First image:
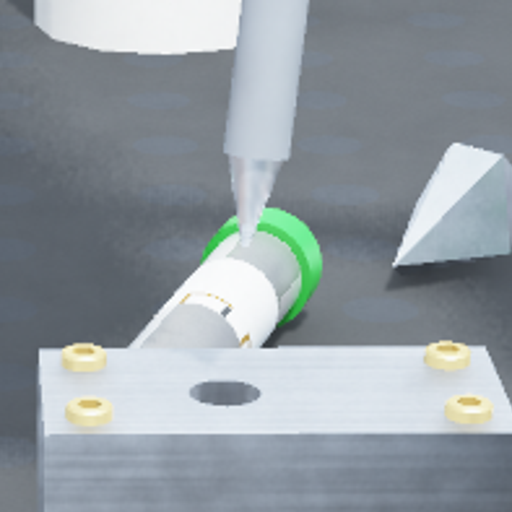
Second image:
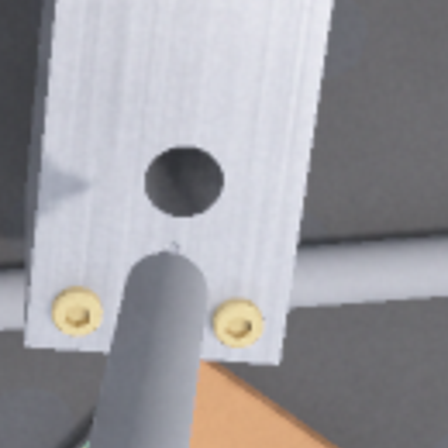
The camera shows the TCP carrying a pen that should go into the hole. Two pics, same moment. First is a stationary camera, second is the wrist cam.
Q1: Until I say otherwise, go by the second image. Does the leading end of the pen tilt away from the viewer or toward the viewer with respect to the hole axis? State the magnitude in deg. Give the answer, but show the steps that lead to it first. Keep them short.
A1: Leading end at (174, 245)
30 mm back along its center line: (149, 384)
If it were straight, that would be at (200, 422)
The difference has a component of 40.8 px toward the viewer
At about 10.13 px/mm, that's 40.8 / 10.13 = 4.0 mm
Its rear end leans asin(4.0 / 30) = 8° that way, so its leading end points away from the viewer
Answer: Away, 8°
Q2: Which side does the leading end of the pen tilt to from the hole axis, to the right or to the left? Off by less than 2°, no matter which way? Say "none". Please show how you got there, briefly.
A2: Leading end at (174, 245)
30 mm back along its center line: (149, 384)
If it were straight, that would be at (200, 422)
The difference has a component of 44.1 px to the left
At about 11.86 px/mm, that's 44.1 / 11.86 = 3.7 mm
Its rear end leans asin(3.7 / 30) = 7° that way, so its leading end points to the right
Answer: Right
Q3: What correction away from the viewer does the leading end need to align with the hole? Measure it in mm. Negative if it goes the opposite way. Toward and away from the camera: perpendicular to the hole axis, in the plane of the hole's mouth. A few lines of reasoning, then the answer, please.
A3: The second image: leading end at (174, 245), hole at (184, 181)
The first image: leading end at (244, 246), hole at (224, 393)
Let g be the gap along the axis, d the offset away from the second image's camera, and s the offset to the right in the second image
s ≈ -2.0 mm
In the second image it looks 6.0 mm out along the axis: 0.47 g + 0.88 d + 0.01 s = 6.0
In the first image it looks 17.6 mm out along the axis: 0.93 g - 0.12 d - 0.34 s = 17.6
Solving: g = 17.8 mm, d = -2.7 mm
Answer: 2.7
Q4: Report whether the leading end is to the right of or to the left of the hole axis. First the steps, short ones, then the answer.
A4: Leading end at (174, 245), hole at (184, 181)
Gap along the axis ≈ 17.8 mm
Pushed straight in, it lands at (162, 164)
Its miss has a component of 18.4 px to the left
Scale that way ≈ 9.12 px/mm
Offset = 18.4 / 9.12 = 2.0 mm
Answer: Left
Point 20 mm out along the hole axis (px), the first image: (230, 235)
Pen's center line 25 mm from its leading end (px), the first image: (270, 36)
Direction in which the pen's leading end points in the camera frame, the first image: [-0.09, 0.96, 0.28]
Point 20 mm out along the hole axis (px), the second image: (199, 275)
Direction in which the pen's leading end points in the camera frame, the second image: [0.15, -0.22, 0.96]
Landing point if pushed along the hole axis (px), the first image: (239, 385)
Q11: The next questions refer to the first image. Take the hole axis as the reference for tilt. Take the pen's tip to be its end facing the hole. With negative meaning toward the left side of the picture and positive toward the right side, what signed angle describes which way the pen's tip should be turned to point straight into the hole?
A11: +5°
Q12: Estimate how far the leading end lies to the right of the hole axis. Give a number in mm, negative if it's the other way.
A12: 1.7
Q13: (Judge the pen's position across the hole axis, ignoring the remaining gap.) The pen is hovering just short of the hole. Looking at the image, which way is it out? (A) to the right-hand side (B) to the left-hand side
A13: A
